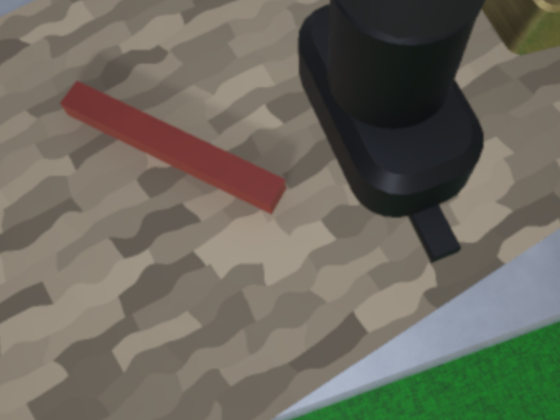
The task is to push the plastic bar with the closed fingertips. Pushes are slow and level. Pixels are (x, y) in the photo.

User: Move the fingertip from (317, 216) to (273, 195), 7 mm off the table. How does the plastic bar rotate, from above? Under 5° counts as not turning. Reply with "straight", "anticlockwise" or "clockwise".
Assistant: straight
